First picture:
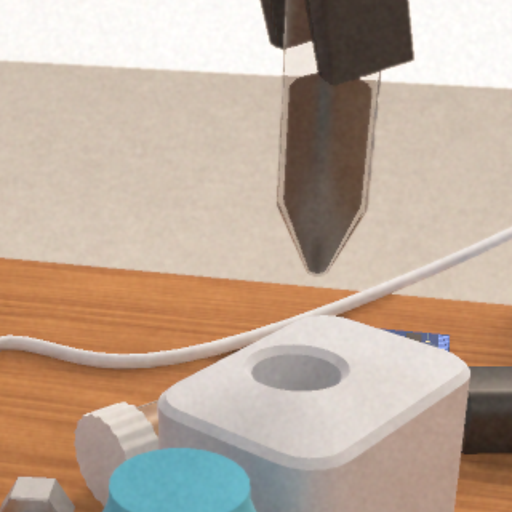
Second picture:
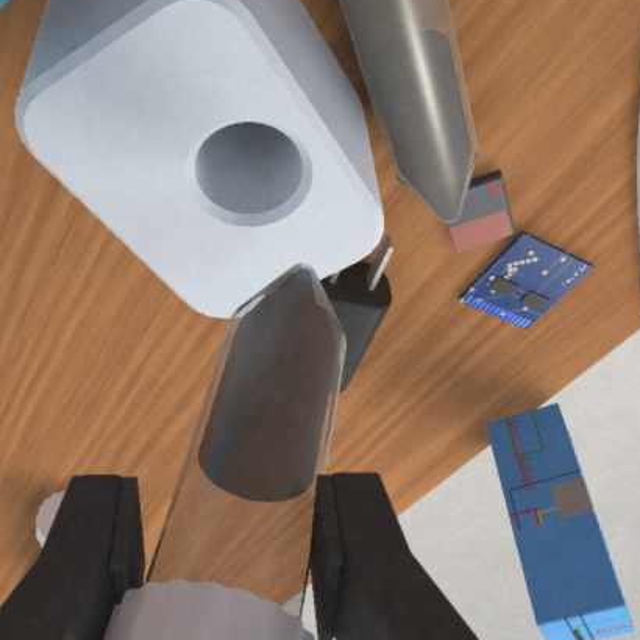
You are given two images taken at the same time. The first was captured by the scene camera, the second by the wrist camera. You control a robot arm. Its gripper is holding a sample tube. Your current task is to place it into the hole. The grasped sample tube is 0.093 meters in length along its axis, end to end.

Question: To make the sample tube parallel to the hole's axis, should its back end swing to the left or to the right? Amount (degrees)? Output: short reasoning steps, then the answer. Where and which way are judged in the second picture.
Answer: Leading end at (302, 274)
50 mm back along its center line: (257, 461)
If it were straight, that would be at (320, 477)
The difference has a component of 62.0 px to the left
At about 6.02 px/mm, that's 62.0 / 6.02 = 10.3 mm
Its back end leans asin(10.3 / 50) = 12° that way, so its leading end points to the right
Final answer: 12° right

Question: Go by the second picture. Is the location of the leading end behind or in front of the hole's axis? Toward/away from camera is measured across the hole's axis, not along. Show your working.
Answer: The second picture: leading end at (302, 274), hole at (249, 176)
The first picture: leading end at (317, 270), hole at (296, 366)
Let g be the gap along the axis, d the offset away from the second picture's camera, and s the offset to the right in the second picture
s ≈ 10.0 mm
In the second picture it looks 19.7 mm out along the axis: 0.58 g + 0.81 d - 0.04 s = 19.7
In the first picture it looks 25.3 mm out along the axis: 0.9 g + 0.19 d + 0.4 s = 25.3
Solving: g = 21.7 mm, d = 9.3 mm
Final answer: Behind

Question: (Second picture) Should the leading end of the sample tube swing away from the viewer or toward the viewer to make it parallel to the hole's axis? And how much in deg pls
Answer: 5° toward
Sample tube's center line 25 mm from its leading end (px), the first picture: (323, 187)
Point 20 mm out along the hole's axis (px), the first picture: (300, 295)
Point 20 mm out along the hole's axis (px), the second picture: (251, 236)
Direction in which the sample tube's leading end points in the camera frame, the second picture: [0.15, -0.72, 0.67]
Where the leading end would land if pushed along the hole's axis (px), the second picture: (296, 208)
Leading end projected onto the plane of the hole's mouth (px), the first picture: (312, 346)

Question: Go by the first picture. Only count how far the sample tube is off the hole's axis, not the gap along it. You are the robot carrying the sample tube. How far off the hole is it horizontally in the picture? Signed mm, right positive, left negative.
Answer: +3.9 mm

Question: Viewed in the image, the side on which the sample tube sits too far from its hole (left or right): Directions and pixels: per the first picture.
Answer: Right
